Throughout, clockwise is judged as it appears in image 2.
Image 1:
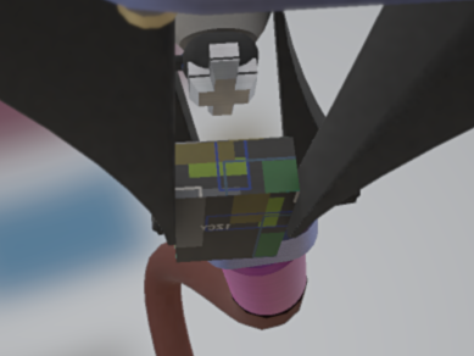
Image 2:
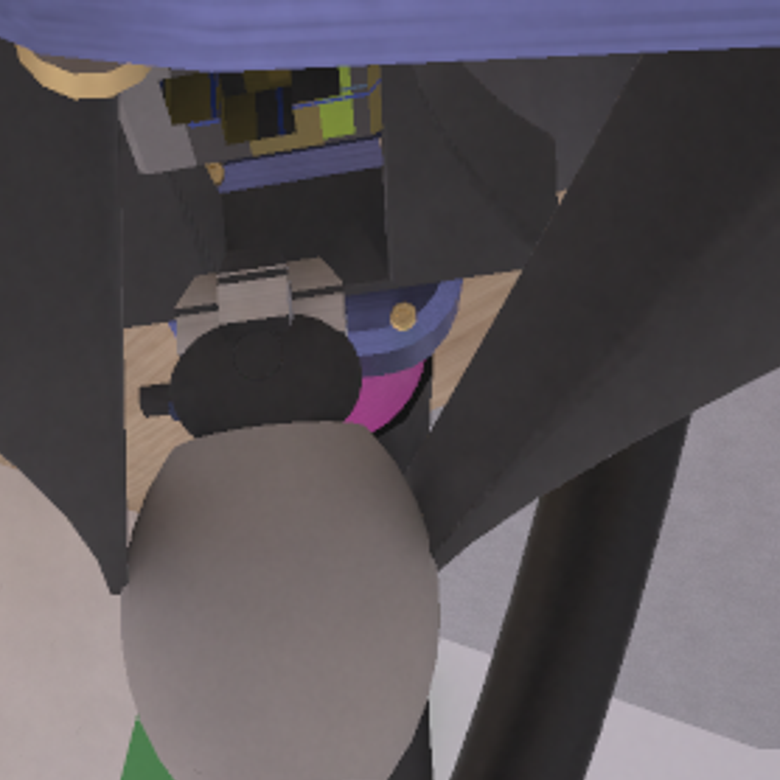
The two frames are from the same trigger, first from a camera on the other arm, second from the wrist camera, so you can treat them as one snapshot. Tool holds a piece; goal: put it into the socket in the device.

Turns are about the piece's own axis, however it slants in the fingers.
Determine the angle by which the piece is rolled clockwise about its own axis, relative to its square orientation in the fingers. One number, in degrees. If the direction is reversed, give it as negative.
-12.5
